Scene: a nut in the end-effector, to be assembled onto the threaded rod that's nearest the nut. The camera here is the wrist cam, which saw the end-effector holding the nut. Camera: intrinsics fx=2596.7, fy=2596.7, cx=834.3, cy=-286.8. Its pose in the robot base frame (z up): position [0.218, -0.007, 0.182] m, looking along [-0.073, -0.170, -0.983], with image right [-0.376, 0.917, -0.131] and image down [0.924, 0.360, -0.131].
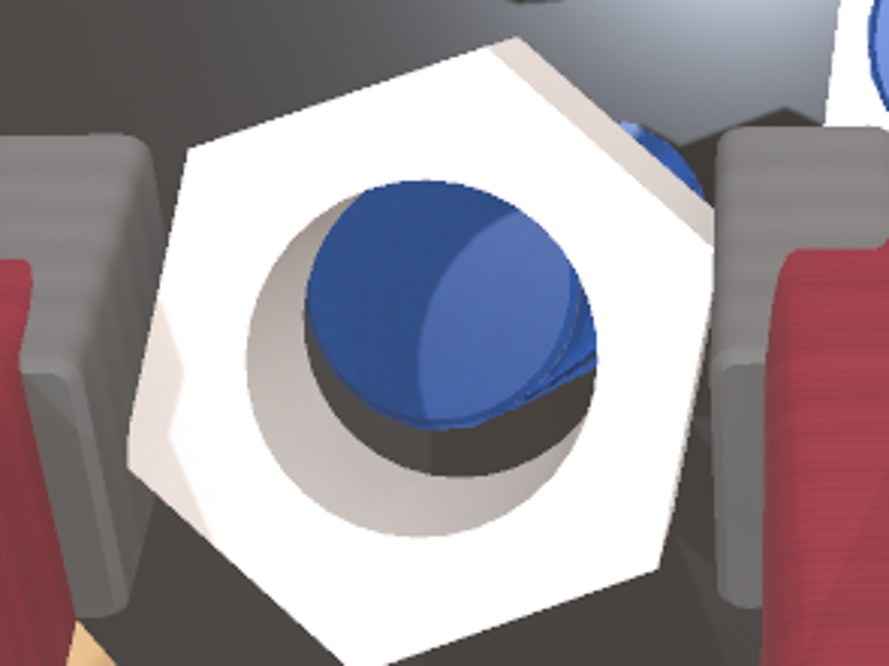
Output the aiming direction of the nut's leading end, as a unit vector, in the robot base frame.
[0.01, -0.14, -0.99]
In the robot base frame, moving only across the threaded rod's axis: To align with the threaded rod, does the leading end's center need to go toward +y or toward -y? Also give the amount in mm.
-y, 3 mm
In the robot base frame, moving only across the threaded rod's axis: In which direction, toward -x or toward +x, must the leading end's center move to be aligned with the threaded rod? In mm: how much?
0 mm
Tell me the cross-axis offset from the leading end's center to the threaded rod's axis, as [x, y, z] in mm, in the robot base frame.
[-0.4, -2.7, 0.0]
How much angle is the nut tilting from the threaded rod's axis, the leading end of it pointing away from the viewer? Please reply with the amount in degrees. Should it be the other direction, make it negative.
6.6
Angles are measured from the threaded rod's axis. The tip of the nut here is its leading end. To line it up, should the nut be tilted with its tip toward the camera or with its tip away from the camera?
Tilt it 6.6° with its tip toward the camera.
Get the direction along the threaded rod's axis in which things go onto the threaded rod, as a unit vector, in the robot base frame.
[0.00, 0.00, -1.00]
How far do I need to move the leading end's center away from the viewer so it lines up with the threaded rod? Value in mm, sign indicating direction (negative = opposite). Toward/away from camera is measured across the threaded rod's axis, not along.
2
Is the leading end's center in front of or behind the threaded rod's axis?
in front
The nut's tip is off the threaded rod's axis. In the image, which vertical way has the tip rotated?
Up
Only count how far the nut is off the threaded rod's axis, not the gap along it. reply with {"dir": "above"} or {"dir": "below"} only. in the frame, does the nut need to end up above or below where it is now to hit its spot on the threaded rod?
{"dir": "above"}
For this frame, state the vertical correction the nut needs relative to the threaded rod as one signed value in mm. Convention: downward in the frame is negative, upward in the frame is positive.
+2 mm
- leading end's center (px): [461, 316]
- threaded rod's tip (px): [438, 281]
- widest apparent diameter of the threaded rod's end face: 274 px
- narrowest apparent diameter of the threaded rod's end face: 259 px
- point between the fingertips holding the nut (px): [446, 253]
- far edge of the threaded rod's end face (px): [314, 322]
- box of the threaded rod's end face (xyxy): [309, 145, 569, 419]
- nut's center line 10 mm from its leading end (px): [433, 345]
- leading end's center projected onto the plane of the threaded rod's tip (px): [480, 309]
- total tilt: 8.2 deg
